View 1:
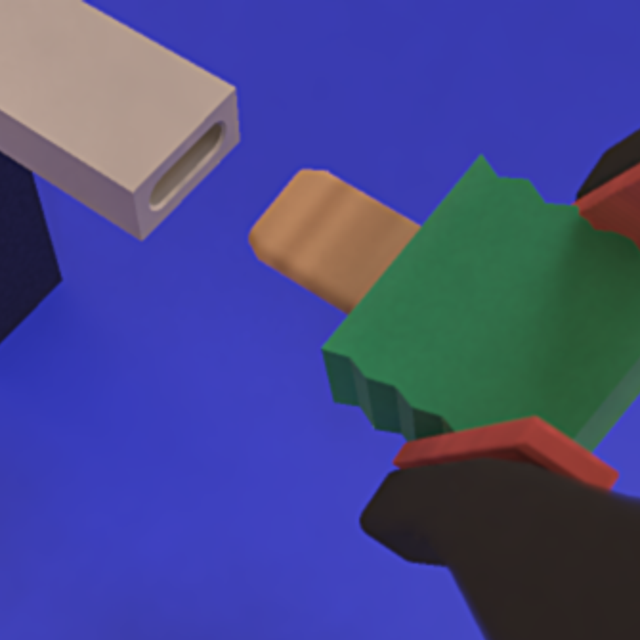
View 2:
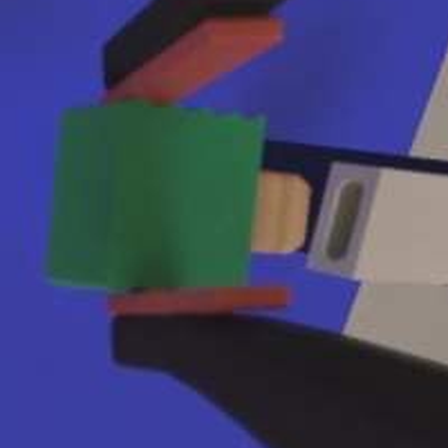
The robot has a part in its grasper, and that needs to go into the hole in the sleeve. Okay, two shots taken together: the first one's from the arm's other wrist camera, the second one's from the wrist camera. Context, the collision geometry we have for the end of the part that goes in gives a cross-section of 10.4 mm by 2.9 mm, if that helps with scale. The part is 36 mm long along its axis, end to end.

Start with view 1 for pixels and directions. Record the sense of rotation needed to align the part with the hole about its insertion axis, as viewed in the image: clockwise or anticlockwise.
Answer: clockwise

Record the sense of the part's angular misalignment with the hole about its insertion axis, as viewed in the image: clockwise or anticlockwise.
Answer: anticlockwise

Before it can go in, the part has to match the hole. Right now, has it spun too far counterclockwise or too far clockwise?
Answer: counterclockwise

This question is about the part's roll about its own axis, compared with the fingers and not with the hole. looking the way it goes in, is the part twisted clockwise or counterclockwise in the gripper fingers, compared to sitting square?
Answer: clockwise

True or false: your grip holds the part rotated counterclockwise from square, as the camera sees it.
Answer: False

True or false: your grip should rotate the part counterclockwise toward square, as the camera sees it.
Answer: True

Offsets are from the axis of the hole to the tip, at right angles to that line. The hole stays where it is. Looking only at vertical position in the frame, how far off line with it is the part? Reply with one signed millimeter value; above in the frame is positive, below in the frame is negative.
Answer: +1.0 mm

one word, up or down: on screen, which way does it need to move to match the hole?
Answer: down

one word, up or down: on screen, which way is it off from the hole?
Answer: up

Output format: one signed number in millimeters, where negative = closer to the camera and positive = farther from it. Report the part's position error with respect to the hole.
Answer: -2.4

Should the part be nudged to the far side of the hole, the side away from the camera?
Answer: Yes

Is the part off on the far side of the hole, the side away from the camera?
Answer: No
